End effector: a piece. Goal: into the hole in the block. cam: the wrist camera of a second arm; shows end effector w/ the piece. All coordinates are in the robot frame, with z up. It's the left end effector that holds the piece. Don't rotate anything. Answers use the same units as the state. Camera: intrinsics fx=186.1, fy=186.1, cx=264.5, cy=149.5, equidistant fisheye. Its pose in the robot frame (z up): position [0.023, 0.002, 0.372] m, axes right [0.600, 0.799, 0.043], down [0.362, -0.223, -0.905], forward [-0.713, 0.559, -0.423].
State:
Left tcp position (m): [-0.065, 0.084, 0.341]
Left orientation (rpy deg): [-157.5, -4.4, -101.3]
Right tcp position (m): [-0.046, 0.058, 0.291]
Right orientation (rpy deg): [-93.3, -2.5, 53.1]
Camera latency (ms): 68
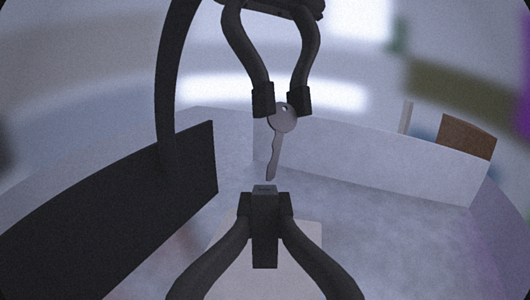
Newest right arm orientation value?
[-93.3, -2.5, 53.1]
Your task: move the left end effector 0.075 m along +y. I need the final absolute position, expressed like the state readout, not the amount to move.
[-0.065, 0.159, 0.341]
